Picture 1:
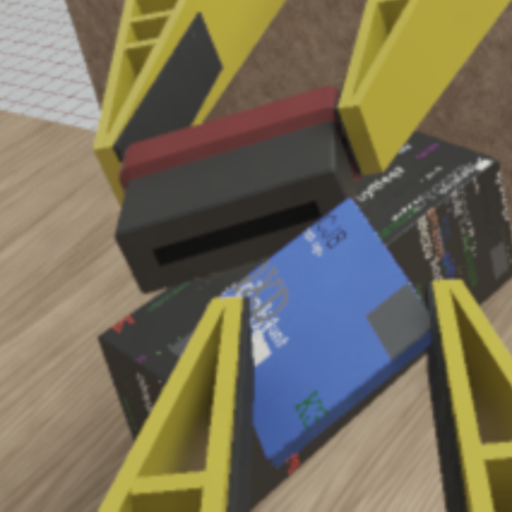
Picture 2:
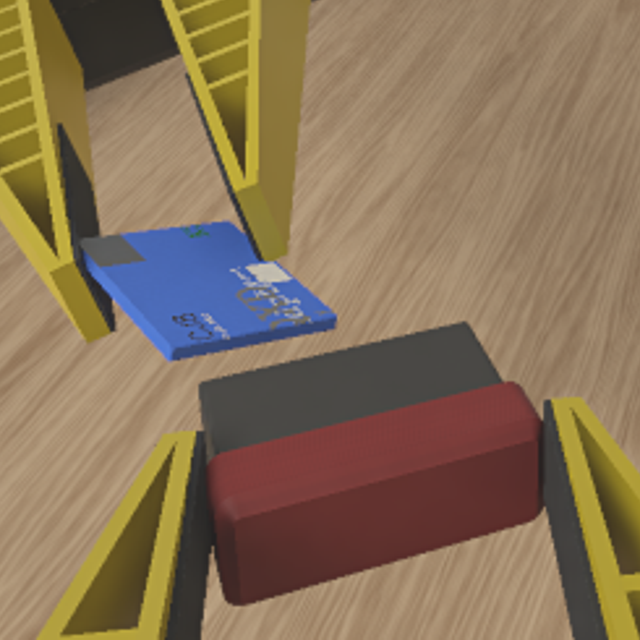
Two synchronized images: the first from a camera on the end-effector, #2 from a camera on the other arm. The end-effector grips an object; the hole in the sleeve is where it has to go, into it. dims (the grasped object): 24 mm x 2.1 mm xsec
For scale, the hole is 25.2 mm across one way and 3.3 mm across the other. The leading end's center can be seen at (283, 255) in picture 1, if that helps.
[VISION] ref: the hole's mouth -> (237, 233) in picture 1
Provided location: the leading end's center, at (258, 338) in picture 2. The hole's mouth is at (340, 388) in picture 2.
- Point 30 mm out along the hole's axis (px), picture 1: (224, 378)
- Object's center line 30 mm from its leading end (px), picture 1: (352, 385)
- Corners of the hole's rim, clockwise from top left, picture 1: (151, 249), (315, 200), (322, 217), (159, 266)
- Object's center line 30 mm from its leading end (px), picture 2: (159, 241)
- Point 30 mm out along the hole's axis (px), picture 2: (289, 265)
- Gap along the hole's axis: 11.4 mm
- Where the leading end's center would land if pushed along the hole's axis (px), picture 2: (275, 390)
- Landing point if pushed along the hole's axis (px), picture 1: (284, 207)
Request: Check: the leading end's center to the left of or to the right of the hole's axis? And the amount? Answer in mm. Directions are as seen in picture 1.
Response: Right, 6.7 mm
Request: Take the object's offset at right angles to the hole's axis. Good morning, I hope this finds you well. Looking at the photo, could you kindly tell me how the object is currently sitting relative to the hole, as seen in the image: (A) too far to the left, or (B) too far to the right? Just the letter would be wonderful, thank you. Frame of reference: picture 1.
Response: B
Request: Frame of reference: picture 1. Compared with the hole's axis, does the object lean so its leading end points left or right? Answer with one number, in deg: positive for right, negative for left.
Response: -16.1
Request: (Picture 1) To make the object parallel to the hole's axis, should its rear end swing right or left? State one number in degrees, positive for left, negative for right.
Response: +16.1
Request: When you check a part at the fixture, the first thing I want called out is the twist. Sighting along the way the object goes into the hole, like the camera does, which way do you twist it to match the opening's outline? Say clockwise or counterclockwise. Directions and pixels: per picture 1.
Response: clockwise
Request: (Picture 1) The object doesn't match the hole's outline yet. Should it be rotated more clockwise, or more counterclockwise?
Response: It should be rotated more clockwise.
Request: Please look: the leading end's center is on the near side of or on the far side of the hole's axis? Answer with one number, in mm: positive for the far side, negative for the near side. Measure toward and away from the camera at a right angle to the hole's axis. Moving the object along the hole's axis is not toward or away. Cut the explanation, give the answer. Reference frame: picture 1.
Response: -4.7
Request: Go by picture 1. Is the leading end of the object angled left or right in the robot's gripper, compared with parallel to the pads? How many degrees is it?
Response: Left, 16.7 degrees
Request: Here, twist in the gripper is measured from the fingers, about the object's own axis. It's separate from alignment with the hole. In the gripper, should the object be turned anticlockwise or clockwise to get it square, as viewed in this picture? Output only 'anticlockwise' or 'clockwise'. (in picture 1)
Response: clockwise
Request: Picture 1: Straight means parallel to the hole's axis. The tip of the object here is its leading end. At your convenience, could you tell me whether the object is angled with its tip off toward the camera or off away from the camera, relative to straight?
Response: Away
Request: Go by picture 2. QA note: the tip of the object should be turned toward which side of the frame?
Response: Left
